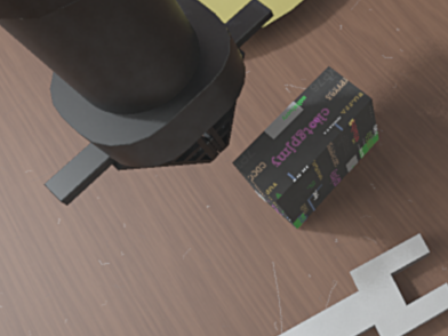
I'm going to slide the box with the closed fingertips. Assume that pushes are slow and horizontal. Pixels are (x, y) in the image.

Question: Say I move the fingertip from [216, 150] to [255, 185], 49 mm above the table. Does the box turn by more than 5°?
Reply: Yes.
